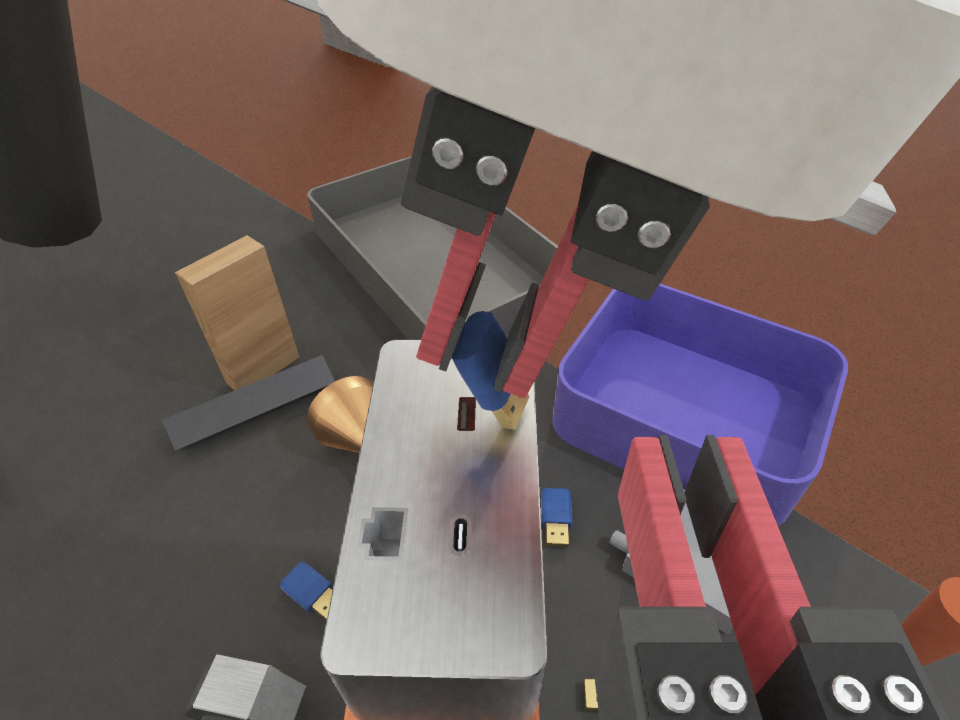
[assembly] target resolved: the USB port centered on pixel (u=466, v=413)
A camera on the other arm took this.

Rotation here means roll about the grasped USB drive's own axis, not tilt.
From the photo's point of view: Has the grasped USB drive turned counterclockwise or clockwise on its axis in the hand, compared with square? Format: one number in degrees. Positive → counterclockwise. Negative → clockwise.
-9
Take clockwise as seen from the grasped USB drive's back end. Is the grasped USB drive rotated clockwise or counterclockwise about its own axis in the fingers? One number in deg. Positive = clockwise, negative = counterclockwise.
9
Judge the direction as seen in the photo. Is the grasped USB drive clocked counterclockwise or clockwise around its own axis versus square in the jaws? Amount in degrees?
9° clockwise
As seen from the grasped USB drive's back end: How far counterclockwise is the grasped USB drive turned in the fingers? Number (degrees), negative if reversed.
-9
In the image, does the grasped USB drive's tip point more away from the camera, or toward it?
Away
